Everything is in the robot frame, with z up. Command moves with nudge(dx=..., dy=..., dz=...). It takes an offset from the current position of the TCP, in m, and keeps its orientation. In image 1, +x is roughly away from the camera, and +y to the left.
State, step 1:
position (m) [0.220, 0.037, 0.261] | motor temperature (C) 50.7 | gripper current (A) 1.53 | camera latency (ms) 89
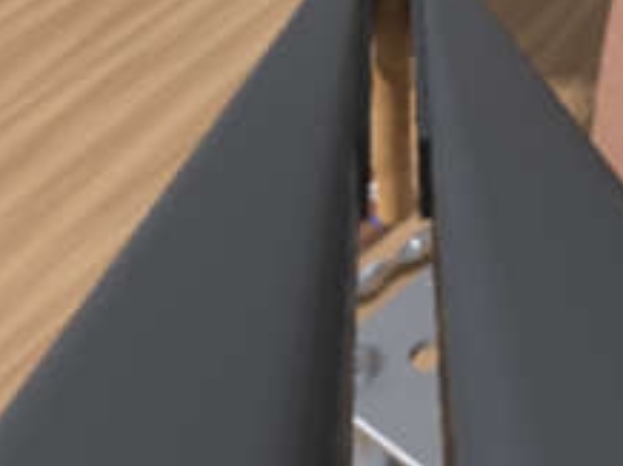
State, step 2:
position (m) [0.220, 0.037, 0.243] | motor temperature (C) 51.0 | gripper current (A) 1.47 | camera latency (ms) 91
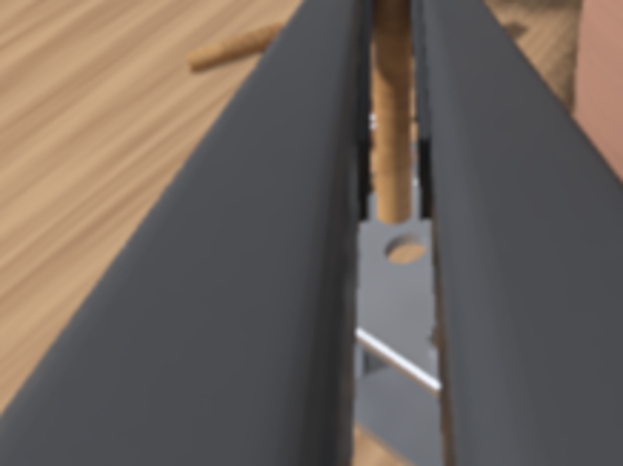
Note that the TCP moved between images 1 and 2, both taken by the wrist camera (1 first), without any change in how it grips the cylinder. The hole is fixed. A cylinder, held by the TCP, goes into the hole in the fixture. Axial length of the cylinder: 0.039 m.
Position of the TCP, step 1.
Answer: [0.220, 0.037, 0.261]
